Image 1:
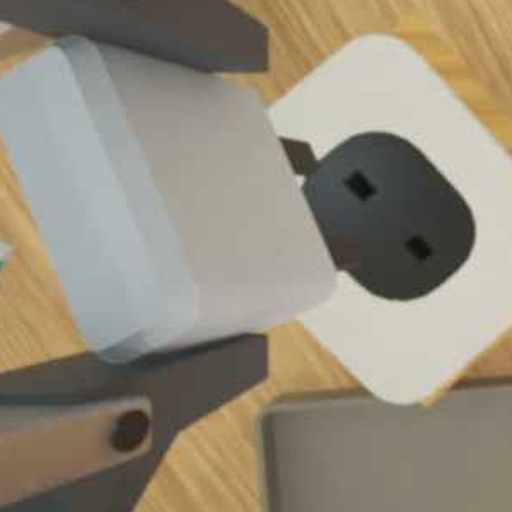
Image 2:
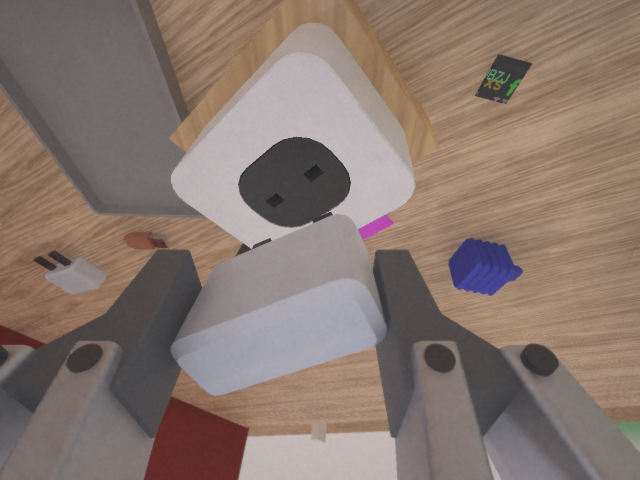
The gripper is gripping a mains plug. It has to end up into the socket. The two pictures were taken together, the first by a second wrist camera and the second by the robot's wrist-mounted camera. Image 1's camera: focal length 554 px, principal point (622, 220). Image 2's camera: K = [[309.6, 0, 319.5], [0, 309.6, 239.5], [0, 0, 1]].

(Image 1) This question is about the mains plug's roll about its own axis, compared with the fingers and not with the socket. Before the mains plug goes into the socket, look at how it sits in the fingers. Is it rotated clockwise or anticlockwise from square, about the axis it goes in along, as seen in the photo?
It's rotated anticlockwise from square.
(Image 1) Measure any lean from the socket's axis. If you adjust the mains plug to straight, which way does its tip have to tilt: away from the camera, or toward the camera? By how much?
Away from the camera, 16 degrees
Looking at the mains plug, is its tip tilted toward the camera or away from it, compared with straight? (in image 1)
toward
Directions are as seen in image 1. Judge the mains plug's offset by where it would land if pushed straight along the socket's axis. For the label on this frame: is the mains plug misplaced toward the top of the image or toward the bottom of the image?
Top
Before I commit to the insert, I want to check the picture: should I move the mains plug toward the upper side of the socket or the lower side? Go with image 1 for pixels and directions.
Move it toward the lower side in the picture.
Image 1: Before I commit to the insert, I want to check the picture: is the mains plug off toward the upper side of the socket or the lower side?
It's off toward the upper side in the picture.
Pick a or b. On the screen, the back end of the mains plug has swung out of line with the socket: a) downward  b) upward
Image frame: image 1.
b
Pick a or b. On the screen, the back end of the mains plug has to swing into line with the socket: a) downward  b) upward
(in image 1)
a
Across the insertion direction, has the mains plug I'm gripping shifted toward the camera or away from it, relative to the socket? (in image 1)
It has shifted away from the camera.
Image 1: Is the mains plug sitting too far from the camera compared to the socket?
Yes
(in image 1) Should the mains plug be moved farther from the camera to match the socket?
No
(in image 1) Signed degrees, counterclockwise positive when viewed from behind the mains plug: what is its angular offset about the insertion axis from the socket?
-15
